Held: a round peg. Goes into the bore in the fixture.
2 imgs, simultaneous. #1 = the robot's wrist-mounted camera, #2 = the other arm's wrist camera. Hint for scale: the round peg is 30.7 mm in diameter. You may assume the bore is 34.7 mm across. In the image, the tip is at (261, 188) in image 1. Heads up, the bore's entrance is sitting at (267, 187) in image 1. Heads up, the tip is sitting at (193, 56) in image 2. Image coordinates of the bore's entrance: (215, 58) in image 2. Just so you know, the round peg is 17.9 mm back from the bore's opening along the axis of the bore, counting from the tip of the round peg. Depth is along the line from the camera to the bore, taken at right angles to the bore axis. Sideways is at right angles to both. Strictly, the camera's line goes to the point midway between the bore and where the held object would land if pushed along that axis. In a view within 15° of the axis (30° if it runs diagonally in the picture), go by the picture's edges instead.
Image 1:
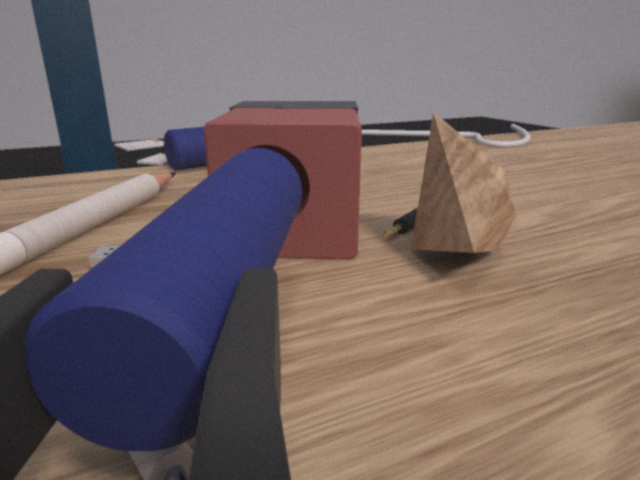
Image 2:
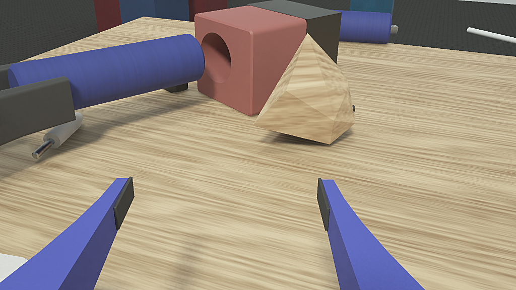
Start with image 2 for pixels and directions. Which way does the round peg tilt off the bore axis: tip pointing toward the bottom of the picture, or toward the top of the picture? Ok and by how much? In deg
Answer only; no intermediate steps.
down, 1°

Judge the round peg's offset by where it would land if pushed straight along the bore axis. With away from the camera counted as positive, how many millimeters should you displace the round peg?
1.9 mm
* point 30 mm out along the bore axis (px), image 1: (255, 210)
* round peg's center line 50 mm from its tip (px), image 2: (122, 71)
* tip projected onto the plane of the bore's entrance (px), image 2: (215, 52)
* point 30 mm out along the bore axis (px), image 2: (178, 66)
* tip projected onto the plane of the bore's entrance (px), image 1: (268, 177)

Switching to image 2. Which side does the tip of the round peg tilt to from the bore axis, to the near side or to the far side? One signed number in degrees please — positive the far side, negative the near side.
-2
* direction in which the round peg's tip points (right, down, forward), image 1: [0.08, -0.37, 0.92]
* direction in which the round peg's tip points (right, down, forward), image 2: [0.78, -0.28, 0.56]

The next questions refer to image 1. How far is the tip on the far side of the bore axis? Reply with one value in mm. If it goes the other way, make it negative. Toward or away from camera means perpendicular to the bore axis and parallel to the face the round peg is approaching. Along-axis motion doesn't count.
-3.9

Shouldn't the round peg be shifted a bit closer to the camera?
No
